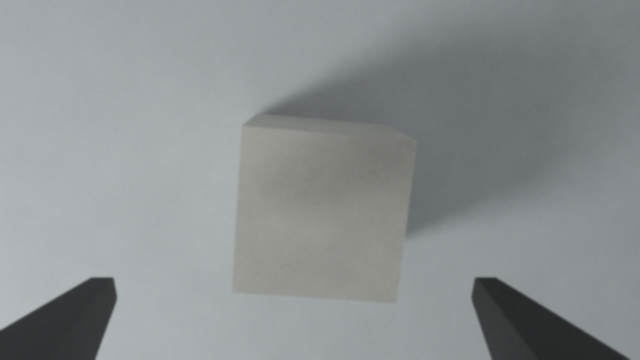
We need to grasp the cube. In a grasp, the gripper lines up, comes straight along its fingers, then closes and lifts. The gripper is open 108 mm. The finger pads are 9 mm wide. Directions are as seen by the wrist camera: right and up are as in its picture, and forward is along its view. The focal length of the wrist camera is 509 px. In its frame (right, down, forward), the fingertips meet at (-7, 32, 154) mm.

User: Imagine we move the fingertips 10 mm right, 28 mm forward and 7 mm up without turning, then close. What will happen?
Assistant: The fingers miss it, and close on air.
